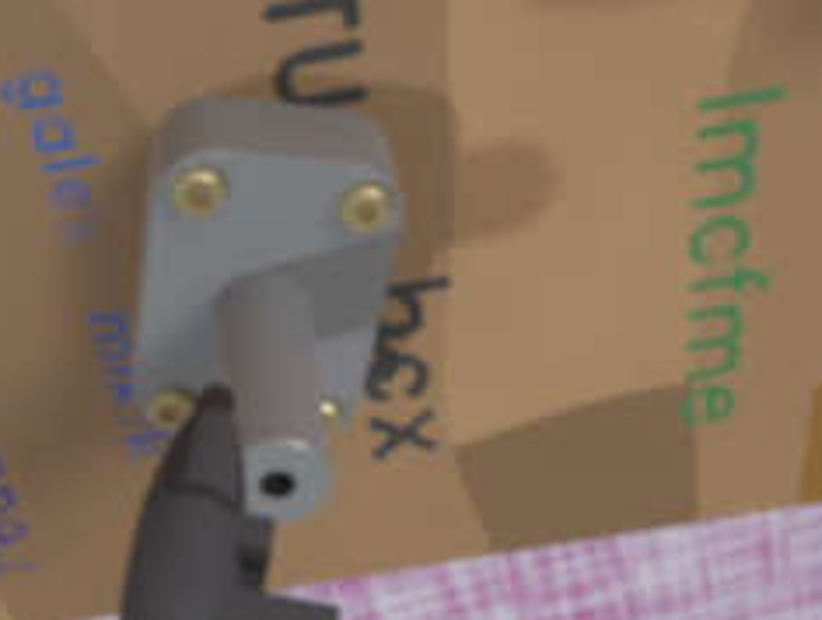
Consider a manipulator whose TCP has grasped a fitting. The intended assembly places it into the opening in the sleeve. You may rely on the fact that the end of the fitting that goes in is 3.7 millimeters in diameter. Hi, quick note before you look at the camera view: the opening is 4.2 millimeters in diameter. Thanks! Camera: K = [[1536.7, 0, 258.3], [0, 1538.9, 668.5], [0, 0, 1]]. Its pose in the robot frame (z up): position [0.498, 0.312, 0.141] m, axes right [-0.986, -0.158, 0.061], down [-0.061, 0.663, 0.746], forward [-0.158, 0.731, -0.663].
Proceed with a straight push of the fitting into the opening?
No. Swing the fitting's tail end 10° right and 2° toward the camera, pivoting on its tip. Shift the fitting 5.8 mm right and 23.0 mm away from the camera. Then slide it straight in.

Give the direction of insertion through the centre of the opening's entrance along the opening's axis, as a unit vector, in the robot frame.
[0.00, 0.00, -1.00]

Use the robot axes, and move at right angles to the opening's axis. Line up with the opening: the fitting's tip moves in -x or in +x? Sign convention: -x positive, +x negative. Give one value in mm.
10.7

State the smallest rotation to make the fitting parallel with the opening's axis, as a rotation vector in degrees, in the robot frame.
[5, -10, 0]
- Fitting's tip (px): x=217, y=397
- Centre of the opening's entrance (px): x=277, y=485
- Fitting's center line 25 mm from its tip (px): x=182, y=574
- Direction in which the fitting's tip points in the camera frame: [0.12, -0.78, 0.62]
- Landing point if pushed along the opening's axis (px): x=213, y=331
